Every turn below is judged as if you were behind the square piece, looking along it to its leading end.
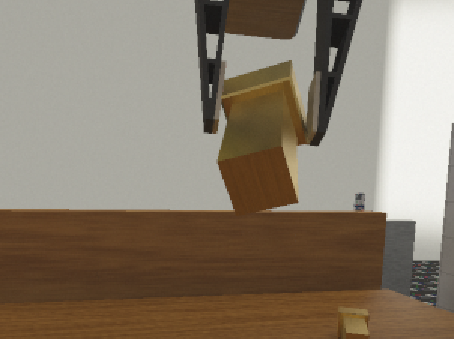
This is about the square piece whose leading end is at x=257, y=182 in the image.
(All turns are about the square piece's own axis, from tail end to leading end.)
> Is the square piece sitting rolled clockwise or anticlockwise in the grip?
Clockwise
